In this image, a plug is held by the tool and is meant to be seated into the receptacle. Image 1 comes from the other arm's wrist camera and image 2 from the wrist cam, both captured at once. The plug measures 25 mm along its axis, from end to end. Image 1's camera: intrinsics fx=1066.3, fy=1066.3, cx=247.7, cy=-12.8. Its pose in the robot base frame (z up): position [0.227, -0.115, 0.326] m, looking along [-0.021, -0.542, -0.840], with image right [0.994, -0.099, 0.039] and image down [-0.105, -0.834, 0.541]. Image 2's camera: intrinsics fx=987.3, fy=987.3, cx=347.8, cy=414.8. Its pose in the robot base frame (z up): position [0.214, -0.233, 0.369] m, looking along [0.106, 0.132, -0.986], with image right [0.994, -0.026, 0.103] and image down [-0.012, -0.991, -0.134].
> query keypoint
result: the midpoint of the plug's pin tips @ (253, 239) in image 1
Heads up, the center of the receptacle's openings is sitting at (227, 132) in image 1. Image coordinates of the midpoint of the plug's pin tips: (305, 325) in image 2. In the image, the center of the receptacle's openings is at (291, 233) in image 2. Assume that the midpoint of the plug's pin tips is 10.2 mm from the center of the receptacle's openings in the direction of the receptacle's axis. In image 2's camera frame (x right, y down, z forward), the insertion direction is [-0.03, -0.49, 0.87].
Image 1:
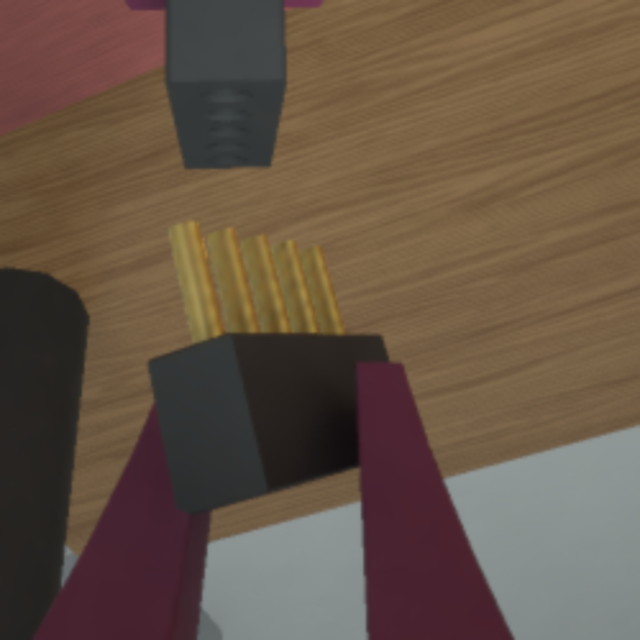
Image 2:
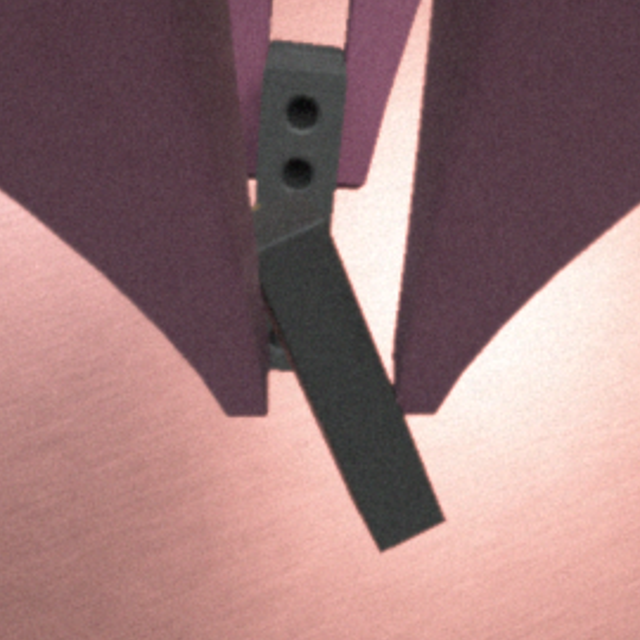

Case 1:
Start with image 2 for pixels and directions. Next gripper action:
Tilt the plug's tail end 13° to the left and 5° away from the viewer, pivoting on its leading end. Turn it 27° clockwise, as seen from its tail end. Move the plug 2.3 mm to the left and 9.2 mm toward the viewer. Then slide it straight in.
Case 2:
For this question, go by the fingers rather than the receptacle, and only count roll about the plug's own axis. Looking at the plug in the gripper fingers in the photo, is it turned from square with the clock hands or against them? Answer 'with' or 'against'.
against
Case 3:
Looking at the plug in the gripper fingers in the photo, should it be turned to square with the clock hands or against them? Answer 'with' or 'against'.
with
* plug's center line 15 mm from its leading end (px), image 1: (288, 377)
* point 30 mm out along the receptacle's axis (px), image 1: (232, 436)
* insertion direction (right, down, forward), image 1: [-0.02, -0.94, 0.34]
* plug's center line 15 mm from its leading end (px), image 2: (333, 367)
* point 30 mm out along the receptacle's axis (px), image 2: (286, 322)
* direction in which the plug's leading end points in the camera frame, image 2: [-0.26, -0.41, 0.87]
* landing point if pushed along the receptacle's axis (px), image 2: (305, 296)
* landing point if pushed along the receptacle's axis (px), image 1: (251, 148)
